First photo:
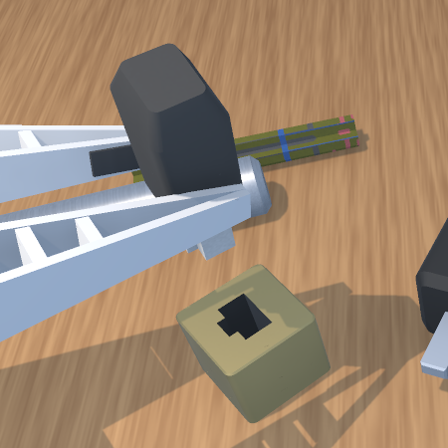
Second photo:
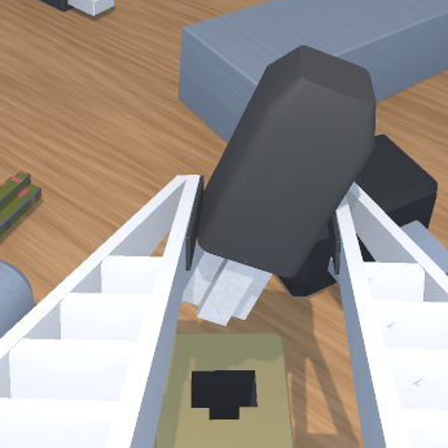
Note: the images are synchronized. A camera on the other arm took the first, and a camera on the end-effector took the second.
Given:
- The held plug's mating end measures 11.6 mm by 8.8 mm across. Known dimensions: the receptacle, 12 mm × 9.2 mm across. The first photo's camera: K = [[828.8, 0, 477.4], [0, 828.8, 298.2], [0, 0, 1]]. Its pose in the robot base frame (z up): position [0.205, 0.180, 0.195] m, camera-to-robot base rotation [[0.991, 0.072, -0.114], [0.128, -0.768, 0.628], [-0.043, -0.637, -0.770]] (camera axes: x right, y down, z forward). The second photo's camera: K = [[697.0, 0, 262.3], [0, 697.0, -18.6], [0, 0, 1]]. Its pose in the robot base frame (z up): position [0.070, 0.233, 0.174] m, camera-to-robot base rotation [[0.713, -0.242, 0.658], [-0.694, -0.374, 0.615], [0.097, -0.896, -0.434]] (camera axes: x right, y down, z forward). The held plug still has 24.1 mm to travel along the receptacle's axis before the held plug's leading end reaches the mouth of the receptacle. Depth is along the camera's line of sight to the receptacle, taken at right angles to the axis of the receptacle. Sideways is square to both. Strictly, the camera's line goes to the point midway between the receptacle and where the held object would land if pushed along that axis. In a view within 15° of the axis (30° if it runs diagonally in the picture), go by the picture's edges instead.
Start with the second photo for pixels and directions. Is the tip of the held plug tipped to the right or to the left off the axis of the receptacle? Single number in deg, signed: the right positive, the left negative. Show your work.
Tip at (213, 294)
30 mm back along its center line: (285, 166)
If it were straight, that would be at (226, 154)
The difference has a component of 59.6 px to the right
At about 6.61 px/mm, that's 59.6 / 6.61 = 9.0 mm
Its rear end leans asin(9.0 / 30) = 17° that way, so its tip points to the left
=> -17

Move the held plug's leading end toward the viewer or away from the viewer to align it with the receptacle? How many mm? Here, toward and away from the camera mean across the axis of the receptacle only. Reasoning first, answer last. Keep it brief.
The second photo: tip at (213, 294), receptacle at (223, 388)
The first photo: tip at (207, 232), receptacle at (244, 315)
Let g be the gap along the axis, d the offset away from the second photo's camera, and s the offset to the right in the second photo
s ≈ -3.6 mm
In the second photo it looks 13.5 mm out along the axis: 0.56 g + 0.83 d + 0.02 s = 13.5
In the first photo it looks -0.5 mm across the axis (right is positive): 0.99 d + 0.16 s = -0.5
Solving: g = 24.1 mm, d = 0.1 mm
=> Toward, 0.1 mm

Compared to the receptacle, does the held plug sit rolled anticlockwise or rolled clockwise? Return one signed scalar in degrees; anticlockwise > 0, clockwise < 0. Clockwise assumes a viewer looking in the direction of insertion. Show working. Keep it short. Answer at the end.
Across its tip, its midline runs from (181, 284) to (245, 304)
Matched to the receptacle, that would run from (181, 286) to (245, 301)
So it's rolled about 5° clockwise
=> -5

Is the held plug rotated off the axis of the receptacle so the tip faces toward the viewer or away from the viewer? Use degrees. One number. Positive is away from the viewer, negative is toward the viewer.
-1
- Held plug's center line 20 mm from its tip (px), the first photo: (191, 178)
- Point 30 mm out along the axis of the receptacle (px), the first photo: (205, 222)
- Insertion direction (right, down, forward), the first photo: [0.04, 0.64, 0.77]
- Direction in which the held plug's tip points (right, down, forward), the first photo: [-0.15, 0.43, 0.89]
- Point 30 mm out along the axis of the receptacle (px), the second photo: (237, 272)
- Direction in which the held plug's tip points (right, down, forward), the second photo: [-0.39, 0.83, 0.40]
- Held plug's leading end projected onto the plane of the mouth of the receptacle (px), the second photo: (204, 386)
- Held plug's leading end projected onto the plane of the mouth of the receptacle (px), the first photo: (238, 306)
